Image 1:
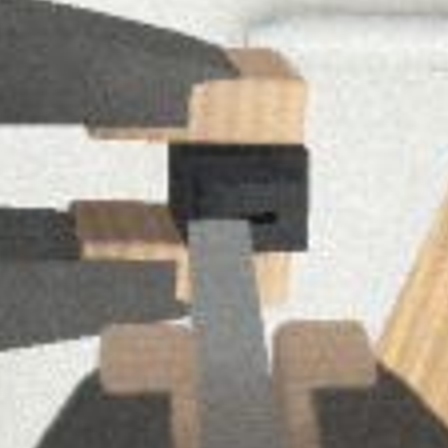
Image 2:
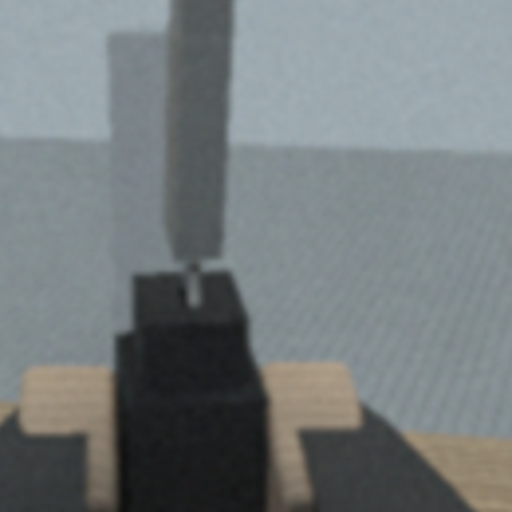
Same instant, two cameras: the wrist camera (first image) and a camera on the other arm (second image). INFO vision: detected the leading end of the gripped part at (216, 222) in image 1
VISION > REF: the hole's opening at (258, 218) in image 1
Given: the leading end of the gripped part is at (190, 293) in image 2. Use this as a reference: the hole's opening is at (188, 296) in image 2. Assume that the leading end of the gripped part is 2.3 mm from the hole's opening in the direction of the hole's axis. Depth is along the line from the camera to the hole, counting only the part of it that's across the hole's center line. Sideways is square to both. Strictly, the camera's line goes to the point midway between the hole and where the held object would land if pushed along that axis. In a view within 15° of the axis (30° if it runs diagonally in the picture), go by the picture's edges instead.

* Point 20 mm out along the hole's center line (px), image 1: (293, 277)
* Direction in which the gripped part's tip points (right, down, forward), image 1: [-0.03, -0.39, 0.92]
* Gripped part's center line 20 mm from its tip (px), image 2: (199, 49)
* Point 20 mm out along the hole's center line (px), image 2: (189, 53)
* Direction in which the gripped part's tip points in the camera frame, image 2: [-0.02, 0.85, 0.53]
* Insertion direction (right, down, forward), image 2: [0.01, 0.91, 0.41]
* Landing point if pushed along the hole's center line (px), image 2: (190, 320)
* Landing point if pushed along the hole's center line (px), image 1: (213, 216)
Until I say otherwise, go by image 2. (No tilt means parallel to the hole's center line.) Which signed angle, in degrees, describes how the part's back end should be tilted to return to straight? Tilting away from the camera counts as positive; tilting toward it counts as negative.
+7°
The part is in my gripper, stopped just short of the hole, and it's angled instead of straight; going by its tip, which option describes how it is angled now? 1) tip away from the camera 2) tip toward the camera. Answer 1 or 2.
1
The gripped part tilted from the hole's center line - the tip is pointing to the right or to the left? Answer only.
Left
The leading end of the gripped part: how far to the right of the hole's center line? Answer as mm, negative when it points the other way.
+0.1
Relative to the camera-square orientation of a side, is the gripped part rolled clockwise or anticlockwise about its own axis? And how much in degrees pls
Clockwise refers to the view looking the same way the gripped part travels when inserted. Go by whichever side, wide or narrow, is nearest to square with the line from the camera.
Unclear from this view: somewhere between 1 deg anticlockwise and 37 deg anticlockwise. I'd look again from closer, or from another side.
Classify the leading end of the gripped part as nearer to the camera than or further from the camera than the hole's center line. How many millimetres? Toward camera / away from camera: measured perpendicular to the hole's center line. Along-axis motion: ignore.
Nearer, 5.3 mm
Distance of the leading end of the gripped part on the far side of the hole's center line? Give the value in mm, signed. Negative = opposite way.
-5.3
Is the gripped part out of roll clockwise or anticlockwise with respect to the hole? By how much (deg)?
Hard to tell from this view: somewhere between 17 deg clockwise and 11 deg anticlockwise. A closer look or another angle would help.
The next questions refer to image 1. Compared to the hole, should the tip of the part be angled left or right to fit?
Left.
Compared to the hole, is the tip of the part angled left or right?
Right.
